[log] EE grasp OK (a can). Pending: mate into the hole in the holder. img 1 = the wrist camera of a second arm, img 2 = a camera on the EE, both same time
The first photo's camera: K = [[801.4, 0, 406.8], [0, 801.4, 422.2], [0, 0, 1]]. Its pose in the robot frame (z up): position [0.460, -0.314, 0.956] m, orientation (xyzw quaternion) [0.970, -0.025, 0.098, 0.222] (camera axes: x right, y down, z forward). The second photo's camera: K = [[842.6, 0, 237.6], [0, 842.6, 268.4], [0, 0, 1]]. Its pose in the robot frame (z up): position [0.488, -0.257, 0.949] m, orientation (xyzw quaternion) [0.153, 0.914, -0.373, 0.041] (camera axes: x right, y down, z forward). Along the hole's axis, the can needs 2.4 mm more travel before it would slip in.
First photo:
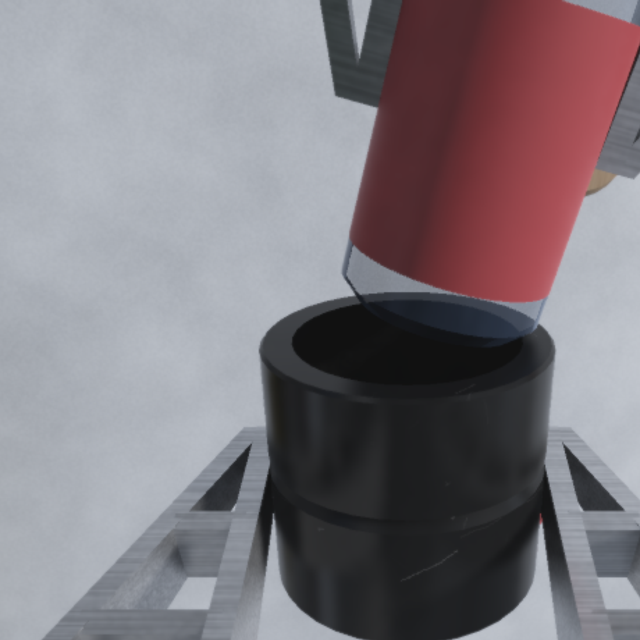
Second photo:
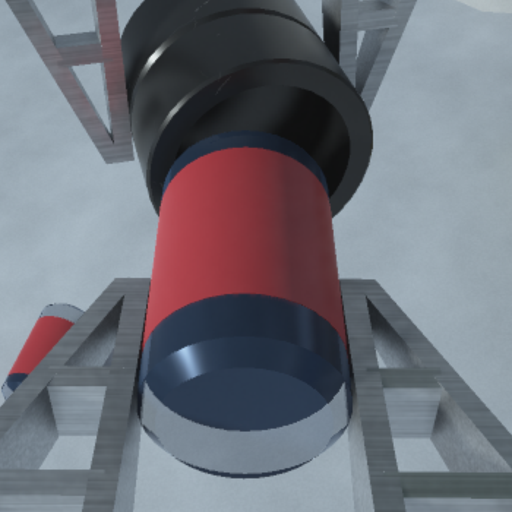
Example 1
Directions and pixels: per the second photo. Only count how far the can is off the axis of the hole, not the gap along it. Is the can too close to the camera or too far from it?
Too far

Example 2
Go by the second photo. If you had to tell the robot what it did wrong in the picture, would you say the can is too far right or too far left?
I'd say it's too far left.

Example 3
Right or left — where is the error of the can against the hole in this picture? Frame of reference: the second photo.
Left

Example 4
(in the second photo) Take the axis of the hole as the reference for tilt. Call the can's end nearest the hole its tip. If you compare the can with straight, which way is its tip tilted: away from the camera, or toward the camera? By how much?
Away from the camera, 5.7 degrees

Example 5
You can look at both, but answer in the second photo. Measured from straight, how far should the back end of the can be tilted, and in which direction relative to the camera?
5.7°, away from the camera

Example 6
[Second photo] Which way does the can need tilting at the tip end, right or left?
Left

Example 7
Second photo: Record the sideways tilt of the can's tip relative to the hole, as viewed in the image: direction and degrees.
Right, 13.6°
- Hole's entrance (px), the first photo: (407, 337)
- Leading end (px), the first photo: (435, 310)
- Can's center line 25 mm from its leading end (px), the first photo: (508, 61)
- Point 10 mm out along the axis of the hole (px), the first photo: (407, 243)
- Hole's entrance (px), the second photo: (263, 167)
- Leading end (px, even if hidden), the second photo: (245, 191)
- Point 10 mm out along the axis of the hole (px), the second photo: (284, 212)
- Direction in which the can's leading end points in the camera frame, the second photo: [0.01, -0.67, 0.74]
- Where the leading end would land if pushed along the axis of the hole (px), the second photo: (241, 181)
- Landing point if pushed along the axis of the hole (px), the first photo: (435, 331)
